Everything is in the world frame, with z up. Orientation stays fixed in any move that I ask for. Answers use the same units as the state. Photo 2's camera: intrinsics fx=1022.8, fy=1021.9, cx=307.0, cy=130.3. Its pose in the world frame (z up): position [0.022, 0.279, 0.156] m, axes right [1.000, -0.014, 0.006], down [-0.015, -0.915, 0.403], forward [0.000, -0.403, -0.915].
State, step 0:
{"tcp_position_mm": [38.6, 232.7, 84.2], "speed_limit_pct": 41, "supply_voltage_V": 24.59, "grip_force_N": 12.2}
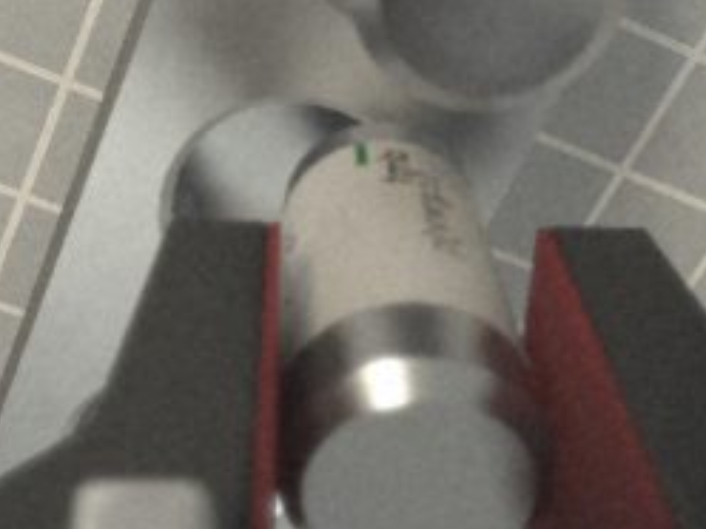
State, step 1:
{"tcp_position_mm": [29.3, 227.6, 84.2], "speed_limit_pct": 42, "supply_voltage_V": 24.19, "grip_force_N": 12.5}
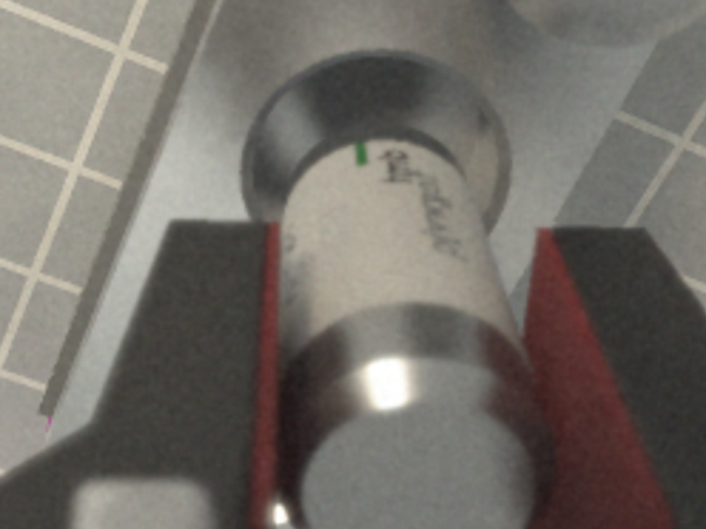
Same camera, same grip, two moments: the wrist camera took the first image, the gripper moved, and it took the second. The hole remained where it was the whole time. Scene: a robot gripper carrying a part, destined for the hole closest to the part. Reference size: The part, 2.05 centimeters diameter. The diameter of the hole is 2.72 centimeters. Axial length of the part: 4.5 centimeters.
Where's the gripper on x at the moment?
29.3 mm
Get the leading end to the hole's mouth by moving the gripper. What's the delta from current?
[-0.1, 2.7, -0.1]
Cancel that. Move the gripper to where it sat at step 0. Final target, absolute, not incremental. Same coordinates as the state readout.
[38.6, 232.7, 84.2]
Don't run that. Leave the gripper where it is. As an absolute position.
[29.3, 227.6, 84.2]
